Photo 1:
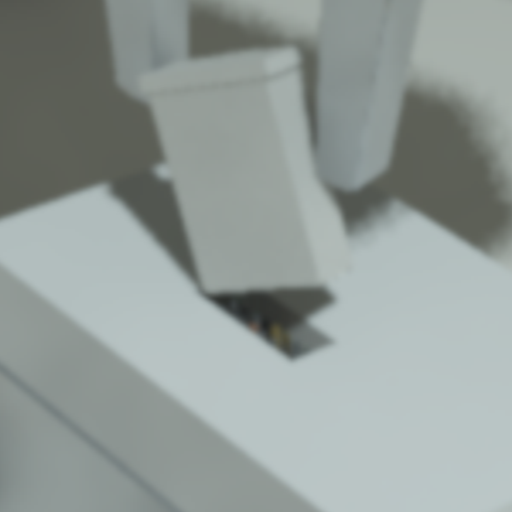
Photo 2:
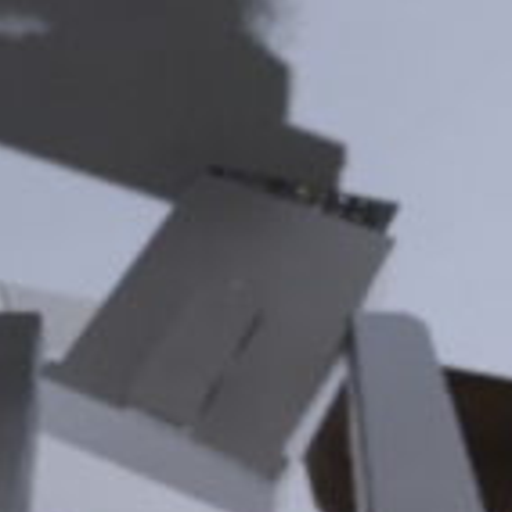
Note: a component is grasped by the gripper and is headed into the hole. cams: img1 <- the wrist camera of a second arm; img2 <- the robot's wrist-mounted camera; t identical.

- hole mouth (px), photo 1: [264, 316]
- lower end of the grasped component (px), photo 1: [278, 281]
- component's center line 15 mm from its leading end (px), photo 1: [246, 163]
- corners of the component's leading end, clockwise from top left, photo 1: [204, 294], [238, 276], [354, 269], [321, 287]
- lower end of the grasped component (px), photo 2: [295, 227]
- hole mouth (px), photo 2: [288, 207]
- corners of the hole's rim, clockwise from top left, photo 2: [196, 162], [401, 203], [376, 250], [178, 211]
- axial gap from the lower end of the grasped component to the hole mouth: 4.2 mm
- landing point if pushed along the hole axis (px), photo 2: [295, 193]
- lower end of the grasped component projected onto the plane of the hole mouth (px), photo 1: [278, 310]
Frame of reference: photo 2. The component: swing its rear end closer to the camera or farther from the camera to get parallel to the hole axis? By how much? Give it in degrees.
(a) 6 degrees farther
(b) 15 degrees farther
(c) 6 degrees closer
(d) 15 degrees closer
a
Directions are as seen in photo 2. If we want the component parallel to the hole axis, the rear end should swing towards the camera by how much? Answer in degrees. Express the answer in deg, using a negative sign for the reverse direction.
-6
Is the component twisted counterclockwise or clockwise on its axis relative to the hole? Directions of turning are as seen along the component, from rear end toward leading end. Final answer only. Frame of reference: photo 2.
counterclockwise
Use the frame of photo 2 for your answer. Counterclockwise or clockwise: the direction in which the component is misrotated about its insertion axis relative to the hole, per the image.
counterclockwise
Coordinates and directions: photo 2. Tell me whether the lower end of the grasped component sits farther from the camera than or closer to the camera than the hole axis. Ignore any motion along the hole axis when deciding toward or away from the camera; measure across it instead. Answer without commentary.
closer
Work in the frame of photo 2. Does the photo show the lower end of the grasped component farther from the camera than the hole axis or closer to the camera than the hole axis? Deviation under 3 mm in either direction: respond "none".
none
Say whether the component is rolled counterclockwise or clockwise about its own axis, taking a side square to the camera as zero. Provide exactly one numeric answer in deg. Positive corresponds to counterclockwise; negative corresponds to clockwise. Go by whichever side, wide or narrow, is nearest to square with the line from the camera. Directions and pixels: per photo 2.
+19
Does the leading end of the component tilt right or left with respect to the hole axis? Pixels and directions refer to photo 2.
right
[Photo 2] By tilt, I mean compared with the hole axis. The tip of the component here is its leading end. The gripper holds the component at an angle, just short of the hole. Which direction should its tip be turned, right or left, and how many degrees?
Left, 24 degrees
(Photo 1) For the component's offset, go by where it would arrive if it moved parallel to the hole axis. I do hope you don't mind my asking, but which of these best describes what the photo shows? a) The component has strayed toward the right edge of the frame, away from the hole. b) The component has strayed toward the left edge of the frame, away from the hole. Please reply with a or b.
a
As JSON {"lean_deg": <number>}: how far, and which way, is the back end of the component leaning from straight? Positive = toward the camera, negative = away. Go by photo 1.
{"lean_deg": -19}
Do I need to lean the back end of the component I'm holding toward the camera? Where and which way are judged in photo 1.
Yes.
